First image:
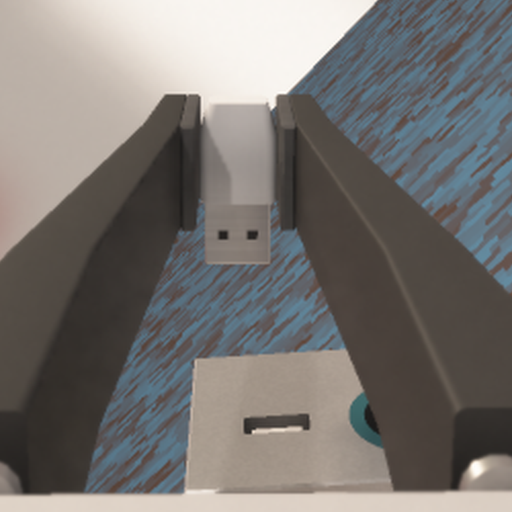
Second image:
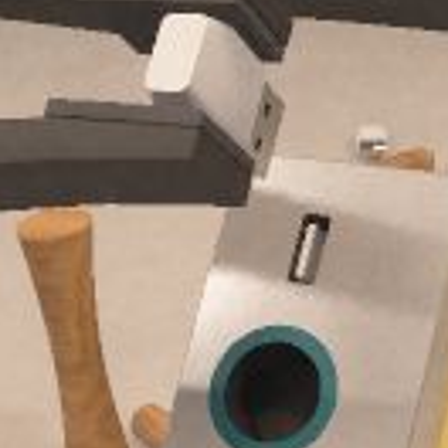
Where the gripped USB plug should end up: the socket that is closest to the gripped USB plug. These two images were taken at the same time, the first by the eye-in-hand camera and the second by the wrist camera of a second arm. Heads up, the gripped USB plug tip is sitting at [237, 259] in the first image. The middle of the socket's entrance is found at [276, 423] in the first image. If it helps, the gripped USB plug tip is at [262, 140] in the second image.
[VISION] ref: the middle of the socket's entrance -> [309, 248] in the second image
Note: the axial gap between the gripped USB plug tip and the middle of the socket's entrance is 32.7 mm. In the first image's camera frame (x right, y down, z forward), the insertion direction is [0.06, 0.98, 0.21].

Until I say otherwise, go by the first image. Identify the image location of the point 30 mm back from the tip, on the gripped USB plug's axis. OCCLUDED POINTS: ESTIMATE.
[238, 102]

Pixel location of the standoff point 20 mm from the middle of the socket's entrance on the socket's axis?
[271, 327]

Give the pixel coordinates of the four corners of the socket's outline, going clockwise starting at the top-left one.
[243, 417], [308, 413], [311, 429], [243, 434]

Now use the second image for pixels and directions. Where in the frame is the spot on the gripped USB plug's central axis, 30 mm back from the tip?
[177, 53]

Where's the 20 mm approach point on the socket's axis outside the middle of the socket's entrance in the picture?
[266, 204]

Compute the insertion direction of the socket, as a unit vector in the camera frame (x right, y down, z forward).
[0.25, 0.19, 0.95]

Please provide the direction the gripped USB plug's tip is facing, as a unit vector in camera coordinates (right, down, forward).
[0.23, 0.12, 0.97]

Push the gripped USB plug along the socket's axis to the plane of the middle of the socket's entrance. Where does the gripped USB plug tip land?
[332, 221]

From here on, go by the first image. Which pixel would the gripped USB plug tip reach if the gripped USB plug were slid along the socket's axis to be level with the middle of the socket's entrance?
[248, 416]

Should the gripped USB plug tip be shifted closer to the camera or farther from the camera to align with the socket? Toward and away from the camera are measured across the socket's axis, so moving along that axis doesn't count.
closer

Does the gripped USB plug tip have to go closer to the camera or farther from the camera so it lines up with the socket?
closer

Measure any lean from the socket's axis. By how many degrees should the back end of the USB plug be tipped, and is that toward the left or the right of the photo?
4°, toward the left.

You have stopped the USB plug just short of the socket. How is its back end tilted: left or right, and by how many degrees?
Right, 4°

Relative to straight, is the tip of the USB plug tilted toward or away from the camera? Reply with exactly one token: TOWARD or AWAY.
TOWARD

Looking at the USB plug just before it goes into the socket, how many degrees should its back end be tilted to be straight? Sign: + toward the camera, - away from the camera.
+2°

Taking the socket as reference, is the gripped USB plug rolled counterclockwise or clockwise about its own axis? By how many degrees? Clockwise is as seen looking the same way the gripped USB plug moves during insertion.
0°

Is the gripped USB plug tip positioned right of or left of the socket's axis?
left

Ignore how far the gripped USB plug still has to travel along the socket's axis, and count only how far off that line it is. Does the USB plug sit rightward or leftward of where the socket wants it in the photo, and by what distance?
Leftward, 5 mm

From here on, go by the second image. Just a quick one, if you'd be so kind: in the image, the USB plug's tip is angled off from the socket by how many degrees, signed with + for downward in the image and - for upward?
-4°

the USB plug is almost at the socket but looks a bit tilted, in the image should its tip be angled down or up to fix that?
its tip should be angled down.

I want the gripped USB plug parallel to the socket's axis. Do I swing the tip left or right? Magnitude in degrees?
right, 1°

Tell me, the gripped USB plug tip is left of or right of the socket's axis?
right

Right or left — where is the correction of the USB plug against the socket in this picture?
Left
